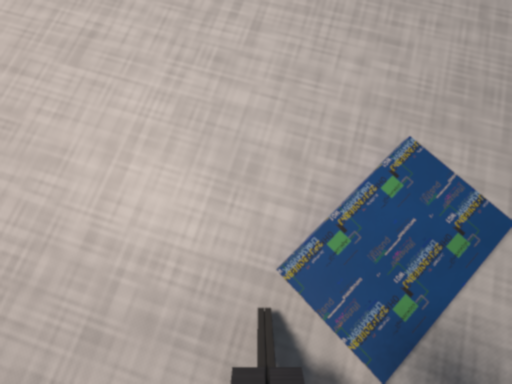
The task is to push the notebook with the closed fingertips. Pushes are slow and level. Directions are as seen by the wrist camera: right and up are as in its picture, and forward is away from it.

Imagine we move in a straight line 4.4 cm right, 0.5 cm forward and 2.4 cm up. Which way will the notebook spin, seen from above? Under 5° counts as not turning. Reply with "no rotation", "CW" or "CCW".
no rotation

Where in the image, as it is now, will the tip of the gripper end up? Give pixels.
(330, 282)

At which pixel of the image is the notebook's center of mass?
(393, 246)
